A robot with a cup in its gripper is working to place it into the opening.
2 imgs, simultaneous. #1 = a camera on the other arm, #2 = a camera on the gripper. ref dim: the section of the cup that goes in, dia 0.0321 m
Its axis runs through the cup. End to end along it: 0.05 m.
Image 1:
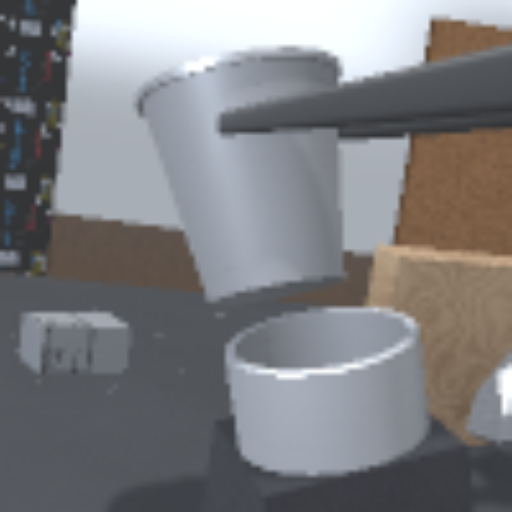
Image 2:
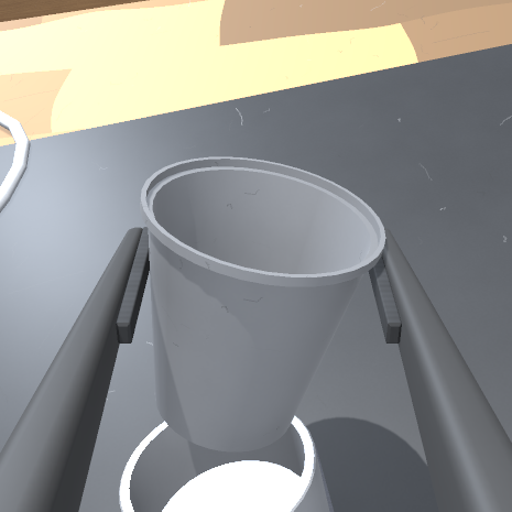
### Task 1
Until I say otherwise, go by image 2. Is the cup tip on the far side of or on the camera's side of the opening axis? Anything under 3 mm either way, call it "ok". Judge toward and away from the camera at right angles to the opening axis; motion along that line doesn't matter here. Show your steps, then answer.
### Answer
Image 2: tip at [224, 399], opening at [216, 466]
Image 1: tip at [276, 291], opening at [321, 337]
Let g be the gap along the axis, d the offset away from image 2's camera, and s the offset to the right in image 2
s ≈ 6.1 mm
In image 2 it looks 13.2 mm out along the axis: 0.72 g + 0.7 d - 0.02 s = 13.2
In image 1 it looks 11.9 mm out along the axis: 0.95 g - 0.12 d + 0.29 s = 11.9
Solving: g = 11.6 mm, d = 7.1 mm
So: Far side
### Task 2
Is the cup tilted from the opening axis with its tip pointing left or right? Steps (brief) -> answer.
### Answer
Tip at [224, 399]
50 mm back along its center line: [264, 209]
If it were straight, that would be at [170, 210]
The difference has a component of 89.7 px right
At about 4.98 px/mm, that's 89.7 / 4.98 = 18.0 mm
Its back end leans asin(18.0 / 50) = 21° that way, so its tip points left
So: Left
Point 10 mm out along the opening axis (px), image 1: [316, 296]
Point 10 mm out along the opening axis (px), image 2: [206, 434]
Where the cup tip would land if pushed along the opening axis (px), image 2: [235, 436]
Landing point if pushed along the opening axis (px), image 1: [283, 338]
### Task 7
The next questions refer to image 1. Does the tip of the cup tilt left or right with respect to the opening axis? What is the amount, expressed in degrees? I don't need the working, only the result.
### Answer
Right, 3°
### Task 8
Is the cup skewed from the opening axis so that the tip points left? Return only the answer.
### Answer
No
